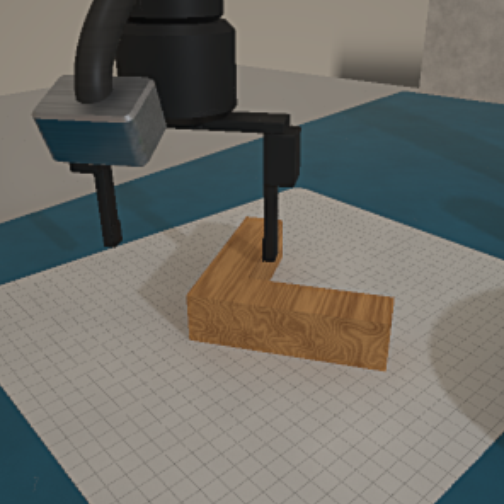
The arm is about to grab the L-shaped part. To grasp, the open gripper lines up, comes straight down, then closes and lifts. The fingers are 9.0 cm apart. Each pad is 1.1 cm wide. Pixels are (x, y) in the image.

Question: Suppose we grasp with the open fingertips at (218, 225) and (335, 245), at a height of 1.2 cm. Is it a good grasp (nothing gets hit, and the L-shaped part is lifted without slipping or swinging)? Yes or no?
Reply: No
